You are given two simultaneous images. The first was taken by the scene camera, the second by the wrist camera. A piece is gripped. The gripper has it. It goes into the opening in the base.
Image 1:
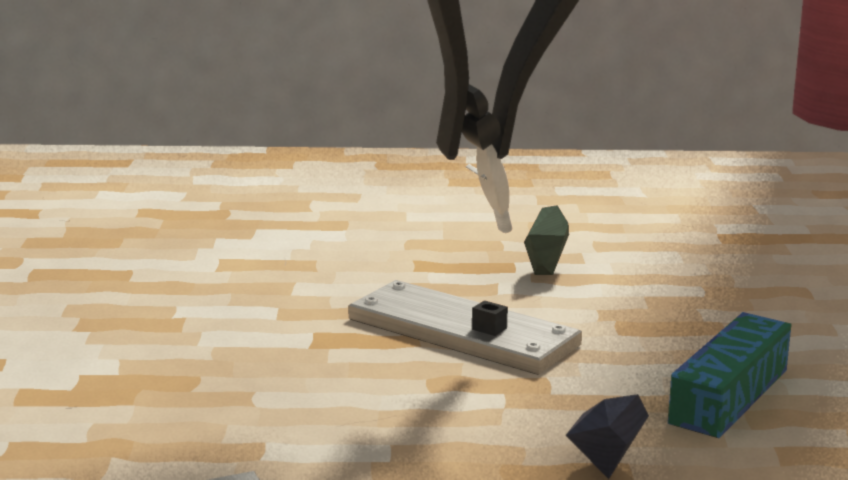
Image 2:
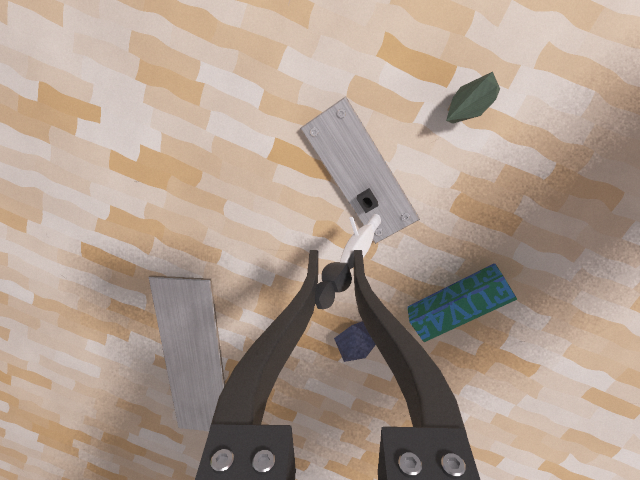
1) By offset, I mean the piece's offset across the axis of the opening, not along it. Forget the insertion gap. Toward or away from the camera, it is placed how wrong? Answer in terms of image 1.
Too far away from the camera
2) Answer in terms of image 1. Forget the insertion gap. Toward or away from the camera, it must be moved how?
Toward the camera
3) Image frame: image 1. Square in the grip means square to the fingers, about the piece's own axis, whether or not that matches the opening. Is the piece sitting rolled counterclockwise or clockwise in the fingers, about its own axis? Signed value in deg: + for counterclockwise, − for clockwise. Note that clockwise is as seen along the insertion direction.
+18.8
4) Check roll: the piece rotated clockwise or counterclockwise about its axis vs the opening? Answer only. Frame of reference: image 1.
clockwise
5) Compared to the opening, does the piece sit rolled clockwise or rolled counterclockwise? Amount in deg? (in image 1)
clockwise, 18.5°
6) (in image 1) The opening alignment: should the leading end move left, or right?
left
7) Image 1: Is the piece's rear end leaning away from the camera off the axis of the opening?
no
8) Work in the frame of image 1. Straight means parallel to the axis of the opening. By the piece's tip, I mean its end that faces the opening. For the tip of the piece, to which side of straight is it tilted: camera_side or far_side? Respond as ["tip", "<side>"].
["tip", "far_side"]
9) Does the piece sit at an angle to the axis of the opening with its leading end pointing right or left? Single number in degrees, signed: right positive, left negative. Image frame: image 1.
+11.6
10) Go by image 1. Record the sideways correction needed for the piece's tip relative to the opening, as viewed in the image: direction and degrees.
Left, 11.6°
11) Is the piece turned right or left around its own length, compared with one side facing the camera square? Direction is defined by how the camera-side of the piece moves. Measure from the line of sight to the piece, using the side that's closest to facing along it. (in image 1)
right
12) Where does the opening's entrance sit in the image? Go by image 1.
(490, 307)
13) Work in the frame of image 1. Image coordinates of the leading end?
(505, 228)
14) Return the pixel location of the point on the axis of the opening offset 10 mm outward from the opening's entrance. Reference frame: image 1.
(490, 277)
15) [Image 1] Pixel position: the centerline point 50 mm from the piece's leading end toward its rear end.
(474, 104)
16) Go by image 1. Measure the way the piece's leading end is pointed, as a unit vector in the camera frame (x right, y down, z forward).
[0.21, 0.71, 0.67]
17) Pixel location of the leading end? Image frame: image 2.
(376, 218)
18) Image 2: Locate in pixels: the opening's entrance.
(367, 202)
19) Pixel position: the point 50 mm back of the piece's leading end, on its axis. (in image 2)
(325, 292)
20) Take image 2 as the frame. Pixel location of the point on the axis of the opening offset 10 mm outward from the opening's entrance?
(366, 208)
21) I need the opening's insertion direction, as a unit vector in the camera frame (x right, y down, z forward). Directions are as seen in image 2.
[0.13, -0.37, 0.92]
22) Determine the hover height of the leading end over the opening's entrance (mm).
25.8 mm
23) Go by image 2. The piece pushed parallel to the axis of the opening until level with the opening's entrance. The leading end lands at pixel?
(376, 202)
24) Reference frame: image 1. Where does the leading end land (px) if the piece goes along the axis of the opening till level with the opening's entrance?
(502, 304)
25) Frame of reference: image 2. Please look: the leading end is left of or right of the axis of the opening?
right
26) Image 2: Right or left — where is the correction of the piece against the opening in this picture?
Left
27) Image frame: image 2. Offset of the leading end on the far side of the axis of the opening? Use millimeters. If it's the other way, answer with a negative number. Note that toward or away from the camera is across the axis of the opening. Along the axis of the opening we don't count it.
-0.5
